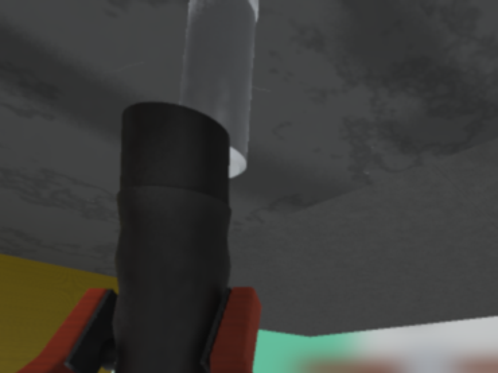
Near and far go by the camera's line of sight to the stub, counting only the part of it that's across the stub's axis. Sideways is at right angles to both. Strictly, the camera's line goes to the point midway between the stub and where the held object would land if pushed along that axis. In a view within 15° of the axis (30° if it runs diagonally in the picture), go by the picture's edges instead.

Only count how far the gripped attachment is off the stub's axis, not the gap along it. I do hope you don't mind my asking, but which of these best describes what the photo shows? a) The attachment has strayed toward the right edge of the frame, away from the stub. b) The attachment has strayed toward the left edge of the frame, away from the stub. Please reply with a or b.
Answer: b
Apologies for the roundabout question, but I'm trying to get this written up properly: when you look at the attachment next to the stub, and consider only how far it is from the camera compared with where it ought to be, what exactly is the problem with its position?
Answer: It's too close to the camera
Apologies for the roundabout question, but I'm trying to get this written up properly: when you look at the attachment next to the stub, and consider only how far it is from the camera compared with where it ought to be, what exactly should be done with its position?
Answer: Move it farther from the camera
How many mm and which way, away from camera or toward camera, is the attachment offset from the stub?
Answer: 18.3 mm toward the camera.
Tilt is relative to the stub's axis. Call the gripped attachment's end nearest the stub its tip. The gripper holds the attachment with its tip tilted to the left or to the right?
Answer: The tip is tilted to the left.
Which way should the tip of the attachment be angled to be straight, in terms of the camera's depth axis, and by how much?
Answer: Away from the camera, 5.9°
